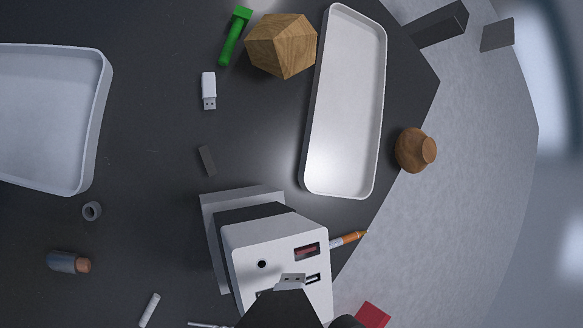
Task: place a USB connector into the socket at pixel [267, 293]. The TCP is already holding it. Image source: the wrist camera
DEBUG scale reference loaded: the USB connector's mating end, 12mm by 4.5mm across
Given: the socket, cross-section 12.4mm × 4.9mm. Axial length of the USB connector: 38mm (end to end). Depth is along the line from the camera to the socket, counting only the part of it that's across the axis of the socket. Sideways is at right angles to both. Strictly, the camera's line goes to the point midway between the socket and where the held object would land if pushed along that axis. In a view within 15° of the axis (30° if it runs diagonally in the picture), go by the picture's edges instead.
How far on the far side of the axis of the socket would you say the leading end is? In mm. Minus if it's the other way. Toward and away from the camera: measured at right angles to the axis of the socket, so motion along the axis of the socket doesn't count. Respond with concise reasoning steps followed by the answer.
Leading end at [294, 276], socket at [267, 293]
Gap along the axis ≈ 9.3 mm
Pushed straight in, it lands at [287, 269]
Its miss has a component of 7.2 px toward the camera
Scale that way ≈ 1.53 px/mm
Offset = 7.2 / 1.53 = 4.7 mm
Final answer: -4.7

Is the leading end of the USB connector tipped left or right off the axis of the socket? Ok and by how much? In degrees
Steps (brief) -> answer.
Leading end at [294, 276]
10 mm back along its center line: [291, 287]
If it were straight, that would be at [302, 285]
The difference has a component of 10.4 px left
At about 2.12 px/mm, that's 10.4 / 2.12 = 4.9 mm
Its tail end leans asin(4.9 / 10) = 29° that way, so its leading end points right
Final answer: right, 29°

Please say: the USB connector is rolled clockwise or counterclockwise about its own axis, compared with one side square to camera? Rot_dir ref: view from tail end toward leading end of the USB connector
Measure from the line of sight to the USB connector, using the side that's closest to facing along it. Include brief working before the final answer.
Across its leading end, its midline runs from [282, 276] to [305, 276]
Square to the camera, that would run from [282, 273] to [305, 279]
So it's rolled about 17° counterclockwise
Final answer: counterclockwise
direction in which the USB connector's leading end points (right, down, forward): [0.13, -0.13, 0.98]
